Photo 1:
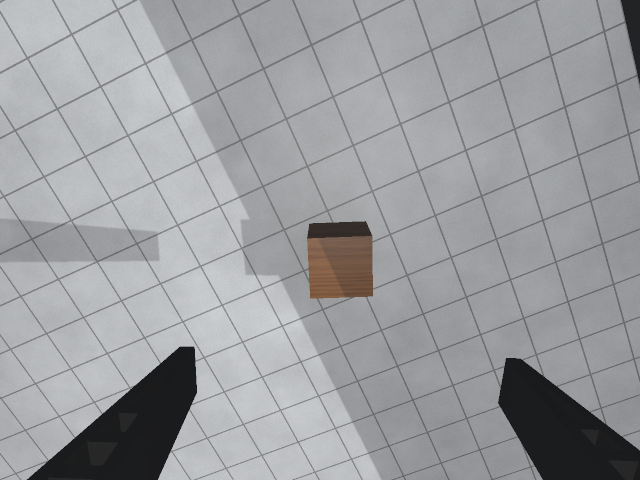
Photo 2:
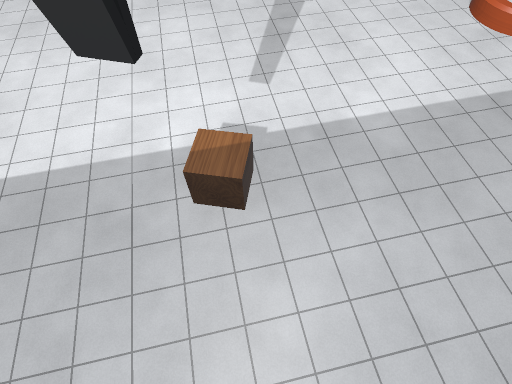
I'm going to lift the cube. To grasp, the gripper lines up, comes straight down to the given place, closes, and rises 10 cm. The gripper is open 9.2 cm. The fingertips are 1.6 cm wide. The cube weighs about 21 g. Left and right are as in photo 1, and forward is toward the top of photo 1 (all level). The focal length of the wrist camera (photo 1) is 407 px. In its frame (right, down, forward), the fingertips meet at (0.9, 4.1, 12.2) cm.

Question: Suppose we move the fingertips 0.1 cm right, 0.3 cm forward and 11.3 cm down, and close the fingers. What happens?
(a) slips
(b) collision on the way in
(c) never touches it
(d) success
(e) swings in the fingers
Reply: d

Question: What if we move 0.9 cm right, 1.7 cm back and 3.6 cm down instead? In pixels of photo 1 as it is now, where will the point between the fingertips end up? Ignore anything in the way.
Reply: (366, 358)

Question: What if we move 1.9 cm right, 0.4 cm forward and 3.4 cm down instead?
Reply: (392, 313)

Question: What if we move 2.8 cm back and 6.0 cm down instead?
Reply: (340, 352)

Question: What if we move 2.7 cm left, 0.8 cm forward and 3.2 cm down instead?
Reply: (272, 305)
